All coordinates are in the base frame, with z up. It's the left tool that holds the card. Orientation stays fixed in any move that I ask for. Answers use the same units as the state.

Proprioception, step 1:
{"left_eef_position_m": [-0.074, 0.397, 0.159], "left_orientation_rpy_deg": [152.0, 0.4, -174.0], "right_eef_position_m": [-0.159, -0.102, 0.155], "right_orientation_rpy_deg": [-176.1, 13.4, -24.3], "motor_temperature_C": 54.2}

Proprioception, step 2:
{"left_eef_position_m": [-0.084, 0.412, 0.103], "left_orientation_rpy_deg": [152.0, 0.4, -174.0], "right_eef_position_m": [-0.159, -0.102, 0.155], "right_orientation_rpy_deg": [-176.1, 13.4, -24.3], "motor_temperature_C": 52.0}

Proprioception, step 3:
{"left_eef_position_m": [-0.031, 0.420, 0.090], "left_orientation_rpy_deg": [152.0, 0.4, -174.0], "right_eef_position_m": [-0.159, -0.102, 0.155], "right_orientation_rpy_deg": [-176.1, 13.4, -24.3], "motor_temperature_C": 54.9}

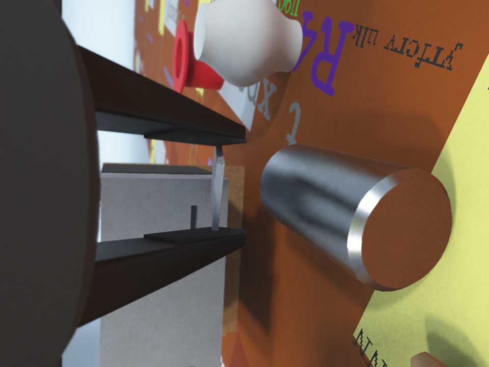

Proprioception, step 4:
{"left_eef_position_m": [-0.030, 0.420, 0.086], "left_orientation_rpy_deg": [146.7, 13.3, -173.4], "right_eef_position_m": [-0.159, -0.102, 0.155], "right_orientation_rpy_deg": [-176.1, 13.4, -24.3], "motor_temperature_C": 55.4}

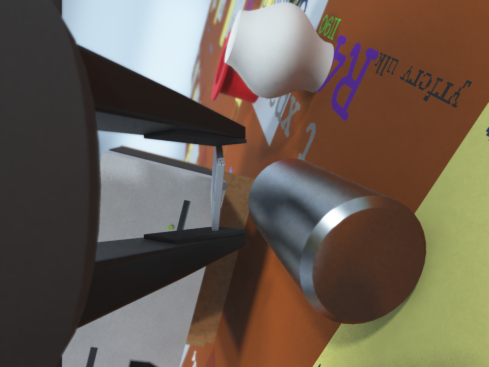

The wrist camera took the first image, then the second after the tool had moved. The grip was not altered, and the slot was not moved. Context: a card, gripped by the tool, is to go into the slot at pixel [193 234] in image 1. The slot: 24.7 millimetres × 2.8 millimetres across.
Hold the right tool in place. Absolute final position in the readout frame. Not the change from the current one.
[-0.159, -0.102, 0.155]

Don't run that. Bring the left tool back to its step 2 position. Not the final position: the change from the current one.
[-0.054, -0.008, 0.017]
